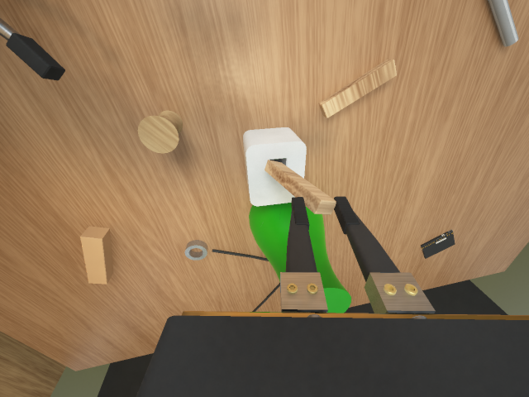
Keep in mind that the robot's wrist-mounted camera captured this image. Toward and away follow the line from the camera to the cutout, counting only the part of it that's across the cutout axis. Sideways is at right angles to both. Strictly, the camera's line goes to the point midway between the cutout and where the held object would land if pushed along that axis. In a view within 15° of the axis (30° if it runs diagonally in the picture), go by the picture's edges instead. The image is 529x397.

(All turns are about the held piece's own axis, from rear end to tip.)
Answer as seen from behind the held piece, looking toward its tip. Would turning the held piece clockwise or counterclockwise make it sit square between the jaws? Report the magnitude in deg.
Counterclockwise, 22 degrees
